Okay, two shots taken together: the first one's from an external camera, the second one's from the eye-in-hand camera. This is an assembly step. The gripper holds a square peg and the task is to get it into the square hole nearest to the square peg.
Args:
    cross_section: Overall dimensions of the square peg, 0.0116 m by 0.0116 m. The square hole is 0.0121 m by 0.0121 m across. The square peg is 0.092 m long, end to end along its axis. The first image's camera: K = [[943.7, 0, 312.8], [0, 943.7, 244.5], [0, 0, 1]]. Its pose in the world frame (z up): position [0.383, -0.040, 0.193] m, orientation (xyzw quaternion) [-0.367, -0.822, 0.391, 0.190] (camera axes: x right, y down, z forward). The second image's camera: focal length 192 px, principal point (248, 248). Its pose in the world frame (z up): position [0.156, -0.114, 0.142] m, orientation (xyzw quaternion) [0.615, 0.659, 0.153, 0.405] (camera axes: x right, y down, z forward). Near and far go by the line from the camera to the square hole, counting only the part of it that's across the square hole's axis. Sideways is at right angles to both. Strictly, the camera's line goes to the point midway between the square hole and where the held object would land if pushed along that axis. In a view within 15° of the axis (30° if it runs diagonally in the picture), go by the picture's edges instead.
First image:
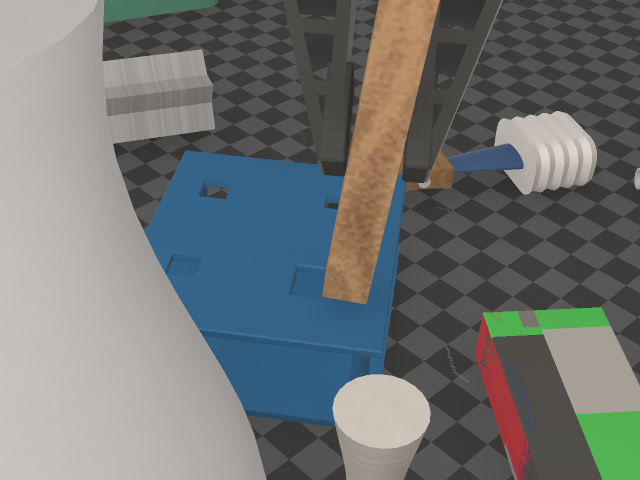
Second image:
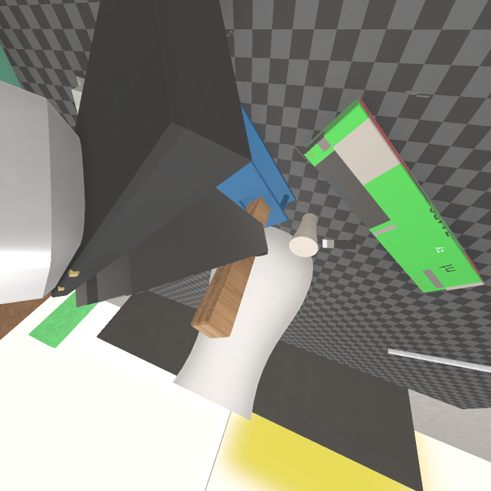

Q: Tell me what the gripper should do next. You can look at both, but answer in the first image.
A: Swing the square peg's rear end 6.5 degrees to the left, pivoting on its leading end. Roll it 2.8 degrees clockwise, as seen from its rear end. Shift the square peg 7.8 mm to the left and 3.9 mm away from the viewer. Then slide it straight in.

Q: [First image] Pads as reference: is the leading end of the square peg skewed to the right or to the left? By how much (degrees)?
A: Left, 6.6 degrees
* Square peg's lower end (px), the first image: (345, 287)
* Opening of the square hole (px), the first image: (316, 281)
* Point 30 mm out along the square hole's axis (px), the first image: (319, 189)
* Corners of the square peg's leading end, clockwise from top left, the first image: (328, 271), (365, 278), (363, 304), (324, 297)
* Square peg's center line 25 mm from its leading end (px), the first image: (361, 212)
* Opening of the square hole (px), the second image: (249, 205)
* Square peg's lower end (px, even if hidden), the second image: (259, 205)
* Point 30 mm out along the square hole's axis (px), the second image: (233, 231)
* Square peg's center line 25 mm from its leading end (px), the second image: (251, 226)
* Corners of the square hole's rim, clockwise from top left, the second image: (238, 201), (251, 195), (260, 208), (248, 213)
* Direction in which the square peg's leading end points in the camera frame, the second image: [0.25, -0.68, 0.69]
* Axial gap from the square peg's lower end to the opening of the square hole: 1.8 mm
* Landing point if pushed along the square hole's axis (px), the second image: (260, 204)
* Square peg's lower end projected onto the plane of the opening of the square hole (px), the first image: (345, 292)
